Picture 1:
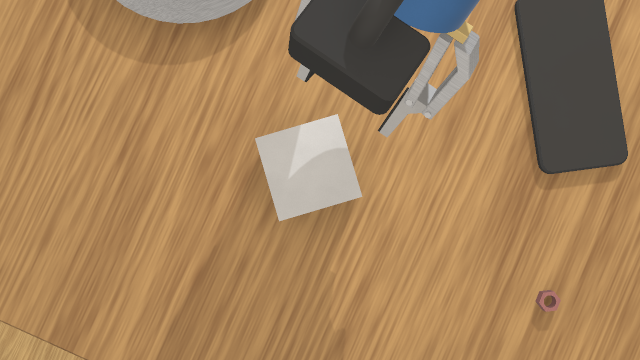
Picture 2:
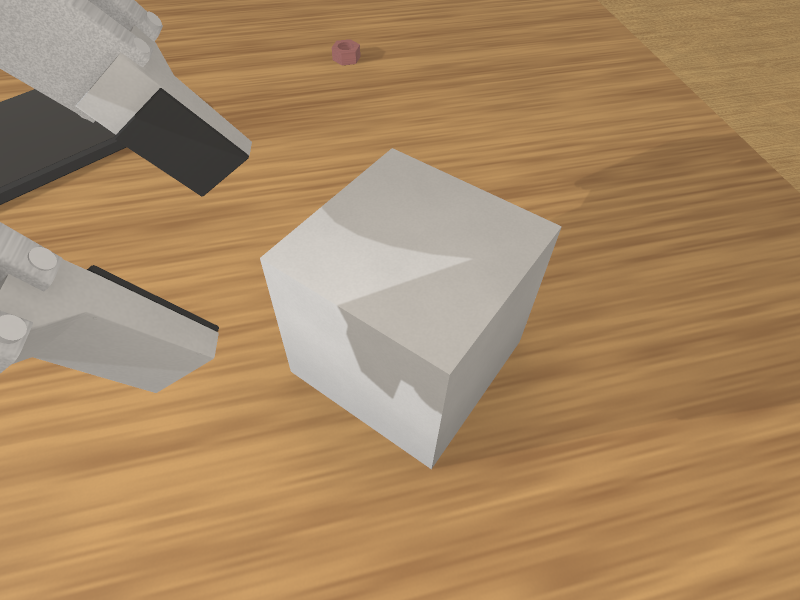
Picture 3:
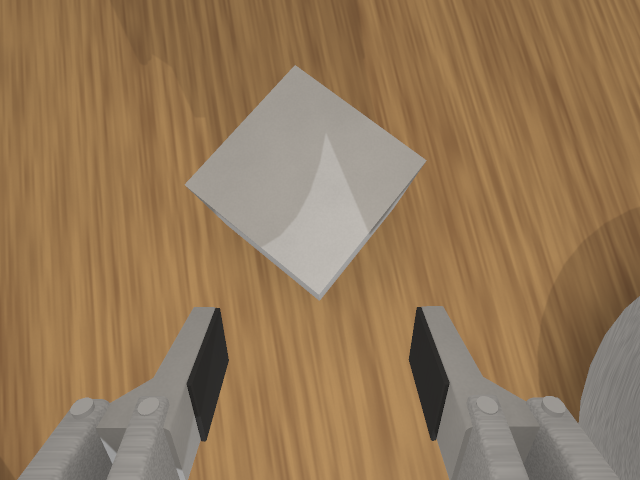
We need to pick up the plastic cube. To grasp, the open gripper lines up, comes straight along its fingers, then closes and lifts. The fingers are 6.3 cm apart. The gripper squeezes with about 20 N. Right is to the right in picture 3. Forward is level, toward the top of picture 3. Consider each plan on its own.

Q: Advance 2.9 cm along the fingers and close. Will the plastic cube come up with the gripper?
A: No

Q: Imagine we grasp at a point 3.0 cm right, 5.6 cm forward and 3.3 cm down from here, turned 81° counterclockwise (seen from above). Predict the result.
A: It slips out as the fingers close.

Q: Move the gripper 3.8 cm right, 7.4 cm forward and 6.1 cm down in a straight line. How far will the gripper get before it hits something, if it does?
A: About 3.1 cm

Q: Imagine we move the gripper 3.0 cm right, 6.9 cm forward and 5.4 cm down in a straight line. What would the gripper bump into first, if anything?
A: The plastic cube
